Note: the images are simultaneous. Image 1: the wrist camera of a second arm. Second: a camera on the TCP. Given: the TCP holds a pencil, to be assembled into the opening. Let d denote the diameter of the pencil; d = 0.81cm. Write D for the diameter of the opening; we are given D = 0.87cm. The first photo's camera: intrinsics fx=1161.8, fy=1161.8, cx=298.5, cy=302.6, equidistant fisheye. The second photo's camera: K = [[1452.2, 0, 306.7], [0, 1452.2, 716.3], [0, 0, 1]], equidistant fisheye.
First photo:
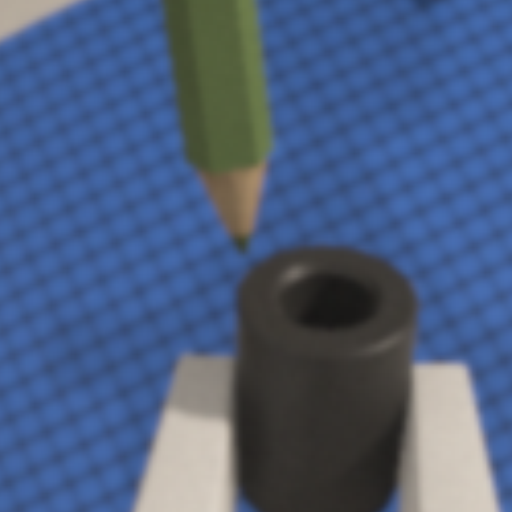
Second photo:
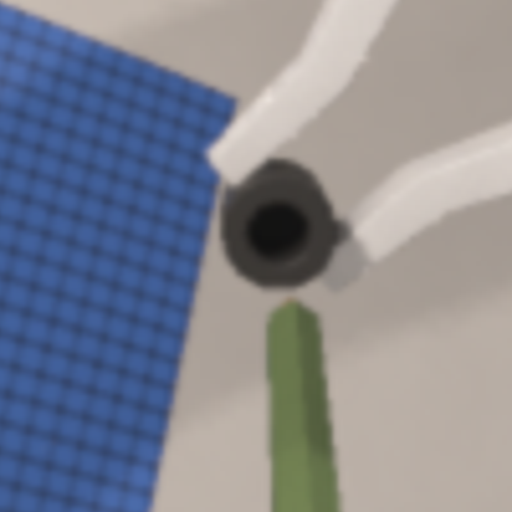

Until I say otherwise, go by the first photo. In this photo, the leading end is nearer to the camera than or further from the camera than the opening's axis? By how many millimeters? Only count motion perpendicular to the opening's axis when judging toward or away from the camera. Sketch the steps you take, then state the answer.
Leading end at (243, 253), opening at (327, 295)
Gap along the axis ≈ 0.6 mm
Pushed straight in, it lands at (243, 258)
Its miss has a component of 34.7 px further from the camera
Scale that way ≈ 6.54 px/mm
Offset = 34.7 / 6.54 = 5.3 mm
So: 5.3 mm further
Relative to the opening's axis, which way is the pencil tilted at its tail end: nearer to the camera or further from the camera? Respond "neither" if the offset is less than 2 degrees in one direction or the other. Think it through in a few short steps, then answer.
If it were straight, the pencil would be seen about 54° from end-on
It's seen about 63° from end-on
Its tail end leans 63 - 54 = 9° further from the camera, so its leading end points nearer to the camera
So: Further
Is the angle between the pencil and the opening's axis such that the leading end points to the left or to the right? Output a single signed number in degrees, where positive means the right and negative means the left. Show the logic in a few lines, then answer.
Leading end at (243, 253)
20 mm back along its center line: (214, 47)
If it were straight, that would be at (243, 58)
The difference has a component of 30.3 px to the left
At about 11.8 px/mm, that's 30.3 / 11.8 = 2.6 mm
Its tail end leans asin(2.6 / 20) = 7° that way, so its leading end points to the right
So: 7
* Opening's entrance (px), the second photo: (279, 234)
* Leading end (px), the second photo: (290, 298)
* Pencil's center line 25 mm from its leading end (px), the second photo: (296, 376)
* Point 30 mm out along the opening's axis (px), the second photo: (289, 276)
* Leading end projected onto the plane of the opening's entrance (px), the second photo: (290, 297)
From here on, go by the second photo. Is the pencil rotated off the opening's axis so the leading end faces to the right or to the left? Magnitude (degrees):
1 degree right
